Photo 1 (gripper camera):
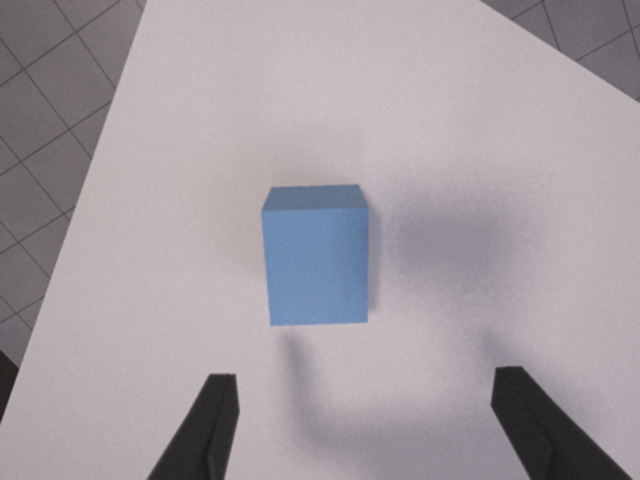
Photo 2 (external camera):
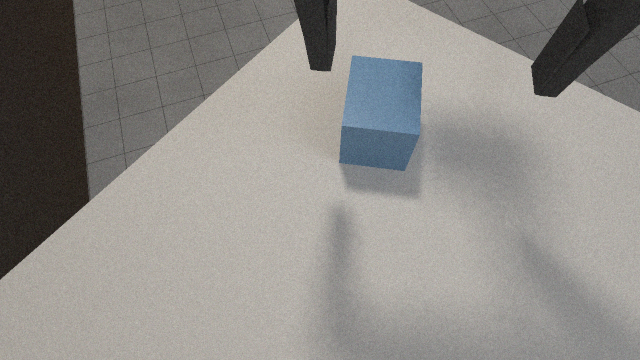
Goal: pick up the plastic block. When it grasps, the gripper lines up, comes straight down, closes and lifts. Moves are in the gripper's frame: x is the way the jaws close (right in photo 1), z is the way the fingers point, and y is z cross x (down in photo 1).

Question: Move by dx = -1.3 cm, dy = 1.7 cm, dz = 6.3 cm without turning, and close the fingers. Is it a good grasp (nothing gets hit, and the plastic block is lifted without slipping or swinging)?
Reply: No
